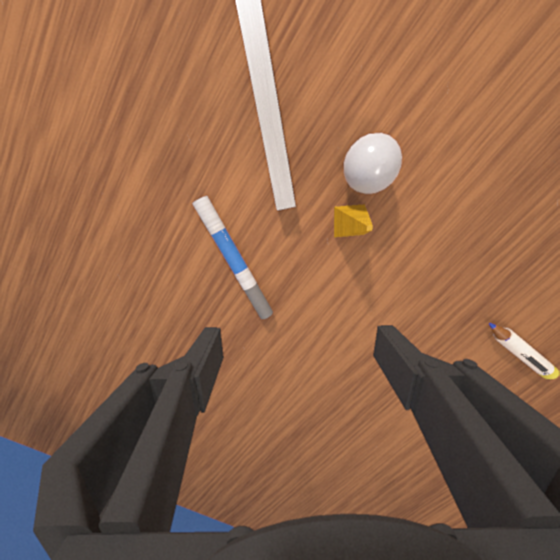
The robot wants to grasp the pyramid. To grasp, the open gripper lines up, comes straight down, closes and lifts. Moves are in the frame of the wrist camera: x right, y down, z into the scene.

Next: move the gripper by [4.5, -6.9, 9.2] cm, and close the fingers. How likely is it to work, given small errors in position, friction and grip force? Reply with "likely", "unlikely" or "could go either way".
unlikely
